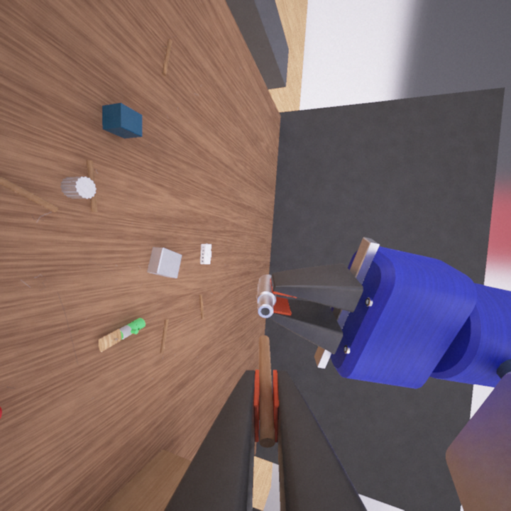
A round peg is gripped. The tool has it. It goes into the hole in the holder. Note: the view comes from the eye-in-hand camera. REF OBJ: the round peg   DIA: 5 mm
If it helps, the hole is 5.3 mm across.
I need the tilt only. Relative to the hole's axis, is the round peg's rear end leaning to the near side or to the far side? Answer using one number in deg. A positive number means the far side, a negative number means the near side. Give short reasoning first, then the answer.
Tip at [263, 339]
30 mm back along its center line: [265, 396]
If it were straight, that would be at [260, 393]
The difference has a component of 3.0 px to the far side
At about 1.97 px/mm, that's 3.0 / 1.97 = 1.5 mm
Its rear end leans asin(1.5 / 30) = 3° that way, so its tip points to the near side
Final answer: +3
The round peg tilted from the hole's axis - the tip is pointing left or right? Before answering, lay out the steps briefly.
Tip at [263, 339]
30 mm back along its center line: [265, 396]
If it were straight, that would be at [260, 393]
The difference has a component of 5.3 px right
At about 2.7 px/mm, that's 5.3 / 2.7 = 2.0 mm
Its rear end leans asin(2.0 / 30) = 4° that way, so its tip points left
Final answer: Left
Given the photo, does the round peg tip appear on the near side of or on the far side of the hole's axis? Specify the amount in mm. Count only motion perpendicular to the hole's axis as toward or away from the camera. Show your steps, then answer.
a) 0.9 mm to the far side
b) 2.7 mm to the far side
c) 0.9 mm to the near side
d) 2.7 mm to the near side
Tip at [263, 339], hole at [265, 311]
Gap along the axis ≈ 19.5 mm
Pushed straight in, it lands at [265, 315]
Its miss has a component of 4.2 px to the far side
Scale that way ≈ 1.55 px/mm
Offset = 4.2 / 1.55 = 2.7 mm
Final answer: b
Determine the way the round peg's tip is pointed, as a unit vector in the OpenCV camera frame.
[0.01, -0.41, 0.91]
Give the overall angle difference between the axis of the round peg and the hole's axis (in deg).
5
